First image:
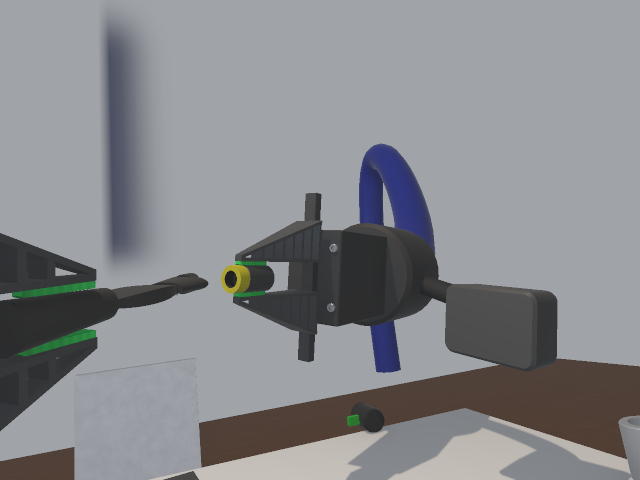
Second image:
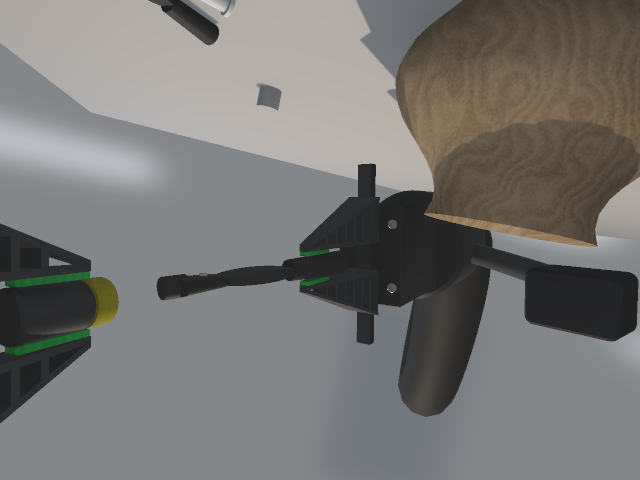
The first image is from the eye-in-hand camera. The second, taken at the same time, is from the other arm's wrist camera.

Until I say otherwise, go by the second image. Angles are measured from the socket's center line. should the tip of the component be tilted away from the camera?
no

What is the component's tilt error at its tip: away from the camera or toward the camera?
The tip is off by 26° away from the camera.
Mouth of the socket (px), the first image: (230, 279)
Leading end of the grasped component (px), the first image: (191, 282)
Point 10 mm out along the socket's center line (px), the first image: (213, 279)
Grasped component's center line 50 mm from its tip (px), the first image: (110, 302)
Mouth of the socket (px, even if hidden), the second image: (100, 300)
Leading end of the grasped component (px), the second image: (161, 288)
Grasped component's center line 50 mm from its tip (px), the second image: (283, 271)
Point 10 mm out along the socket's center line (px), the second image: (129, 295)
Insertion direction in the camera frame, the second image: [-0.34, 0.00, -0.94]
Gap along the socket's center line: 22.0 mm
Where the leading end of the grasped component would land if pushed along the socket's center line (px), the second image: (102, 299)
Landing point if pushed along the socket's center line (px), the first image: (231, 280)
